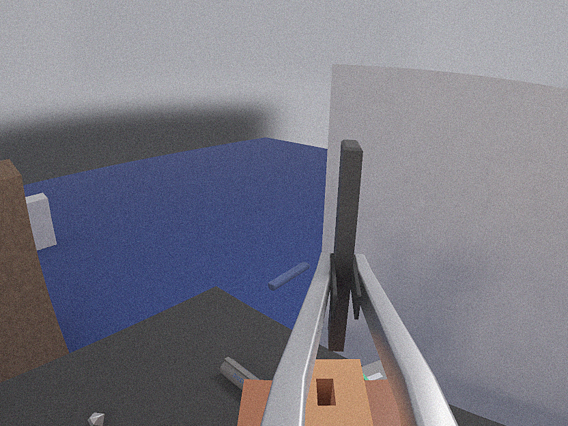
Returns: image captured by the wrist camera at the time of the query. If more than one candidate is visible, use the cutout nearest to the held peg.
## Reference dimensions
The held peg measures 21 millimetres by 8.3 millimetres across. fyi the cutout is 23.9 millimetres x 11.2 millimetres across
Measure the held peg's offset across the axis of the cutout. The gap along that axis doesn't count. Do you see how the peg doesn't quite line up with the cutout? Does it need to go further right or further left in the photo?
It needs to go further left.

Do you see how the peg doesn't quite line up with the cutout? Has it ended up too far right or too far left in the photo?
It's ended up too far right.

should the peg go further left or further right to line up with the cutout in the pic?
further left
